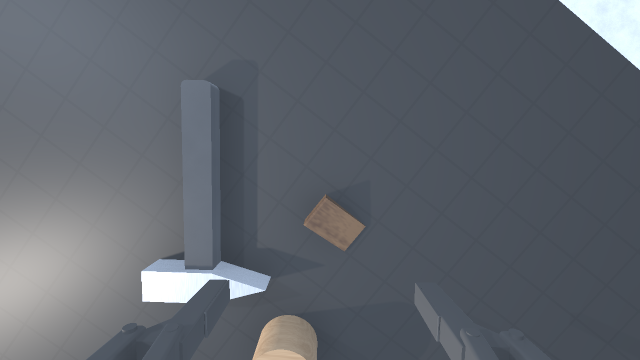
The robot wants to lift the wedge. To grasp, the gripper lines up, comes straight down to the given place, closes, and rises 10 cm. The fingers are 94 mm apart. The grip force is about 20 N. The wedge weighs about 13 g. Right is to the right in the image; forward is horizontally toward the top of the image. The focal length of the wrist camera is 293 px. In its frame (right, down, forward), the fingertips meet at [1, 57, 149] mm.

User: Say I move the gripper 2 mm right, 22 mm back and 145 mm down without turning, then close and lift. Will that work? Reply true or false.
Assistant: false

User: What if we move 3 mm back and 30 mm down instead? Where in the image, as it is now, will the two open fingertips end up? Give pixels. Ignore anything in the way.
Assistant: [245, 270] and [399, 272]

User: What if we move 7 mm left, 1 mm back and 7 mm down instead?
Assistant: [222, 285] and [397, 288]
